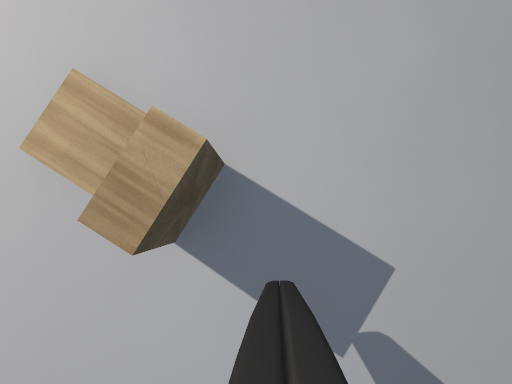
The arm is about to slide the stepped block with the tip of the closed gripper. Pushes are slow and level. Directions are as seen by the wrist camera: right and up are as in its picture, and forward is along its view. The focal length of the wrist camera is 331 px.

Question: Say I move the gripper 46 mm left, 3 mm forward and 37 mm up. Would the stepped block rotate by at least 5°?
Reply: No.

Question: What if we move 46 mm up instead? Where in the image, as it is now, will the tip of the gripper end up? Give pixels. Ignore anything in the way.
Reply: (279, 171)

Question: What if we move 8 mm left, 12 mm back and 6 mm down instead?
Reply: (261, 312)

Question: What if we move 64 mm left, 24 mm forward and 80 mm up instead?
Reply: (140, 102)
